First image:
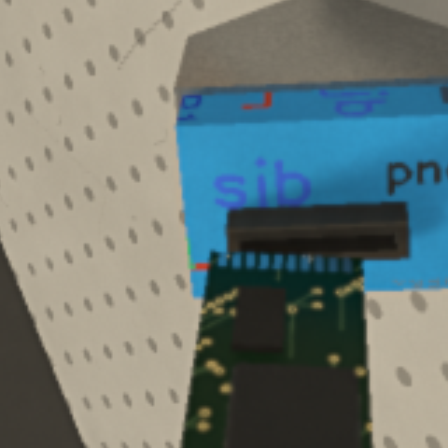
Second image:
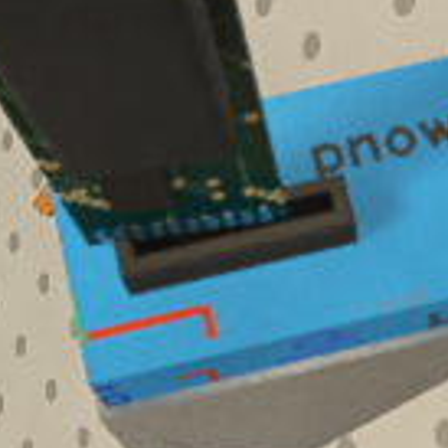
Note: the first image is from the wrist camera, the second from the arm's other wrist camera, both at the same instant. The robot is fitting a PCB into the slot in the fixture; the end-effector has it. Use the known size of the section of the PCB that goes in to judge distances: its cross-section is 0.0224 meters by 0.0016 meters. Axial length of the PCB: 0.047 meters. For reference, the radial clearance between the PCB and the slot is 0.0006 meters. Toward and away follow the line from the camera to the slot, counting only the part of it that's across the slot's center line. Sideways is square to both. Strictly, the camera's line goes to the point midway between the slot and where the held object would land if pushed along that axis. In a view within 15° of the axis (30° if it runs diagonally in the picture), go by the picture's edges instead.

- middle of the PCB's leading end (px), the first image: (286, 258)
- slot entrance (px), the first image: (318, 245)
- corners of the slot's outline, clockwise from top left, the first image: (238, 240), (397, 234), (397, 250), (240, 256)
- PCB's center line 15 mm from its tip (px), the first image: (283, 321)
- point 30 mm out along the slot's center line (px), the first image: (317, 378)
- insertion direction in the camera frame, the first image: [0.01, -0.34, 0.94]
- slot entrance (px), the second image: (232, 224)
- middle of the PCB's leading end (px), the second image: (188, 226)
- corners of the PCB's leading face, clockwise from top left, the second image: (87, 233), (287, 206), (288, 219), (89, 247)
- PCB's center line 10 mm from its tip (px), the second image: (173, 190)
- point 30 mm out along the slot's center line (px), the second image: (190, 102)
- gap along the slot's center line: 3 mm
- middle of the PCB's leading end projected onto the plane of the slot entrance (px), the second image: (192, 235)
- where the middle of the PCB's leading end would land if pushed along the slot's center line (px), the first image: (286, 248)
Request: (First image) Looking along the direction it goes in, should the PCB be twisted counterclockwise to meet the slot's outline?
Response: Yes.
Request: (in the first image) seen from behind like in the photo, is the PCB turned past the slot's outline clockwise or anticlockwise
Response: clockwise
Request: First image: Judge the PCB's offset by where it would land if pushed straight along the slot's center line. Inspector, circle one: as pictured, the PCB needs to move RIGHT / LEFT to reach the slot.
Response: Right
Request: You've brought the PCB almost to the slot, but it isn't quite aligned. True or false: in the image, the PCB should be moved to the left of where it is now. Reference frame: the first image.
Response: False
